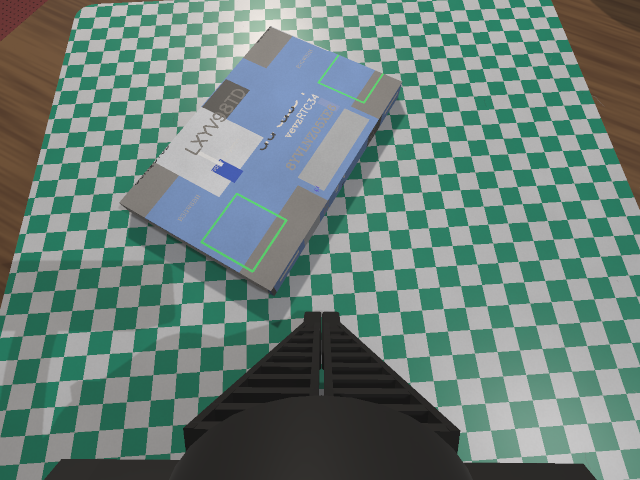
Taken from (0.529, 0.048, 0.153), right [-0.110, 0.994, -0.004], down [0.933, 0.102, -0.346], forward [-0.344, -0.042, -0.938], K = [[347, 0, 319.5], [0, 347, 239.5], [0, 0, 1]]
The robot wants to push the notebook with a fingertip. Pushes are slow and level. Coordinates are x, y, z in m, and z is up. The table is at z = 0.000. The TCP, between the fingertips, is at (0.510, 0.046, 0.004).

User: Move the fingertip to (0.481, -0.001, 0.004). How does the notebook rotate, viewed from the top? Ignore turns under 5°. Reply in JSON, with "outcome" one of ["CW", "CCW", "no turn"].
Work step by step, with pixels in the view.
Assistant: The push goes from (321, 319) to (225, 244).
In the view, it goes mostly left.
The center of mass is at (272, 144).
The push's line passes below the center of mass.
Pushing left, below the center of mass, turns it clockwise.
Answer: {"outcome": "CW"}

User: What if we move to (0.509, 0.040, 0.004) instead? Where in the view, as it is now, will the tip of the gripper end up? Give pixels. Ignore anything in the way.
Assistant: (307, 317)

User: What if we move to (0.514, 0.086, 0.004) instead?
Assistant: (417, 341)
